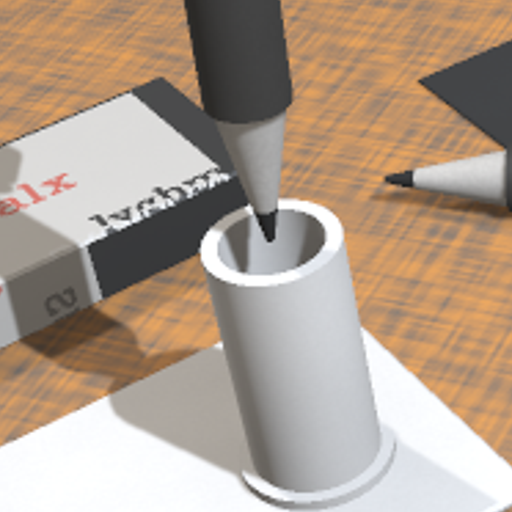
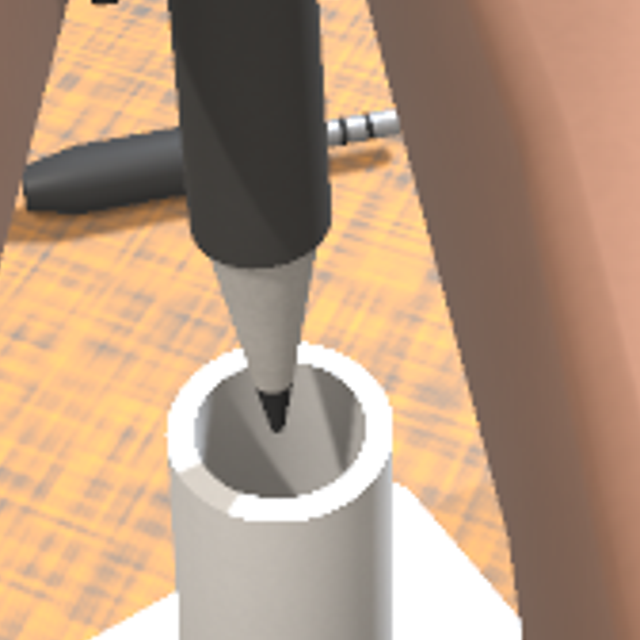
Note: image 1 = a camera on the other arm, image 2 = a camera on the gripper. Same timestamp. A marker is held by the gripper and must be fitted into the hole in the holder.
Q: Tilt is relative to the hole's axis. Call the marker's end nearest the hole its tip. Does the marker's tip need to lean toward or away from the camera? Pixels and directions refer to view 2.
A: It needs to lean away from the camera.
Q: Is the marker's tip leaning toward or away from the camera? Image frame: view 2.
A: It's leaning toward the camera.
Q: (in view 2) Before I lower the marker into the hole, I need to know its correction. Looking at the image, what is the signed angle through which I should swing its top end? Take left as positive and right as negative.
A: -2°
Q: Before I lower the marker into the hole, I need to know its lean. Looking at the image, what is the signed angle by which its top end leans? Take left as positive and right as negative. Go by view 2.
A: 2°
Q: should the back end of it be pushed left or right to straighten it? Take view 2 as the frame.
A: right
